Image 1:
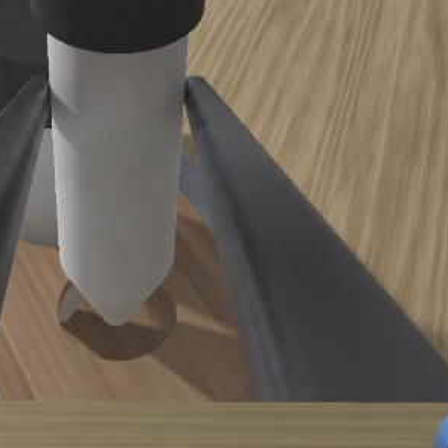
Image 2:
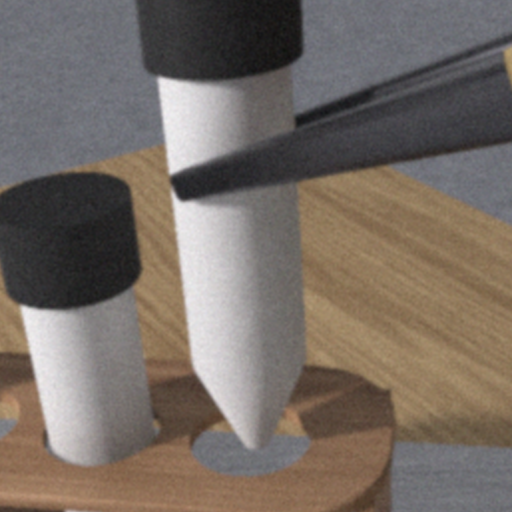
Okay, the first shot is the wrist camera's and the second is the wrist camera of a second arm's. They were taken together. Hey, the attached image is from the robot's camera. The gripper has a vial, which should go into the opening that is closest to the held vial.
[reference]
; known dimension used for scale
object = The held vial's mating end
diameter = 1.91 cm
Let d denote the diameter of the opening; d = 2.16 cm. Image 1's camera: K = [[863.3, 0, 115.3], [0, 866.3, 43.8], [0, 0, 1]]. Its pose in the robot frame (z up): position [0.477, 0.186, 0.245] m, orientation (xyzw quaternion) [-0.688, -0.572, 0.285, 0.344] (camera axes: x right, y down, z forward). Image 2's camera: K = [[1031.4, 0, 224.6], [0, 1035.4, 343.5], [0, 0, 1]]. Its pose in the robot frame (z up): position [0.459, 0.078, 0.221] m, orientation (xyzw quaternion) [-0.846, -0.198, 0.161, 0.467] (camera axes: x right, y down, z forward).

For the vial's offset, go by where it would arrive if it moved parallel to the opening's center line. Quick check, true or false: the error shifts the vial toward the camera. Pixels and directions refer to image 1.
True
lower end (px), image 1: (116, 314)
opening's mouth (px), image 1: (117, 307)
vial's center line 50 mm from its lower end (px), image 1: (117, 100)
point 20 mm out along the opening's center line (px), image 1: (117, 232)
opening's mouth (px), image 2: (250, 438)
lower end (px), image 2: (256, 440)
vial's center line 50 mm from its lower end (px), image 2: (233, 171)
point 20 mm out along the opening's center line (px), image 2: (241, 340)
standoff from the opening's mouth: 0.1 mm
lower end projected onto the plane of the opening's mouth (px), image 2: (257, 441)
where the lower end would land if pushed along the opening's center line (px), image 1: (116, 315)
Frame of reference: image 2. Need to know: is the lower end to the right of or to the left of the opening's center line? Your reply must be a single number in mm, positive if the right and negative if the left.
1.1
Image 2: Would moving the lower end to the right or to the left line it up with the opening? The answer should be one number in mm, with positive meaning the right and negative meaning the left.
-1.1
